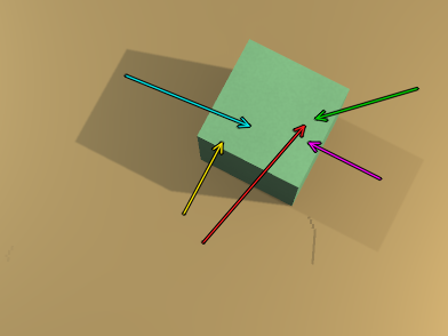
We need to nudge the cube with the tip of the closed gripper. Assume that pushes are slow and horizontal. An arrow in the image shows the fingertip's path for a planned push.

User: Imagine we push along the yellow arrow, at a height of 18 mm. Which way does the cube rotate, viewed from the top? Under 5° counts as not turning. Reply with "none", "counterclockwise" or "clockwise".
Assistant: clockwise
